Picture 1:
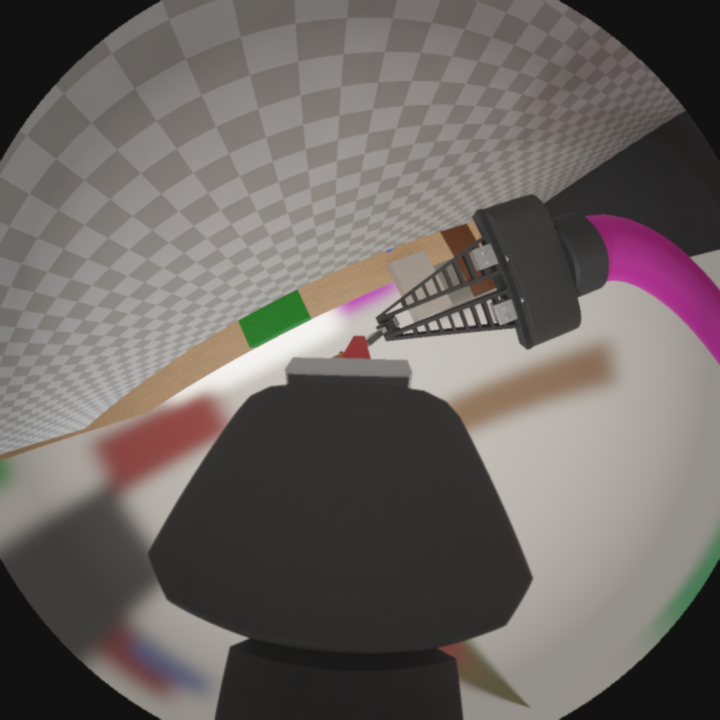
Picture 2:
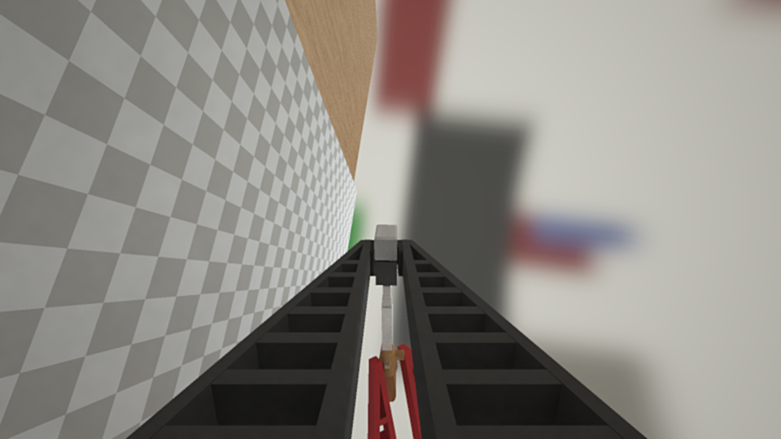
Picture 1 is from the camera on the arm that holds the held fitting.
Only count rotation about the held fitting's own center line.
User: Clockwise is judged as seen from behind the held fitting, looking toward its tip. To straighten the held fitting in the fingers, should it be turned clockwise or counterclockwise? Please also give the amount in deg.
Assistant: Clockwise, 30°
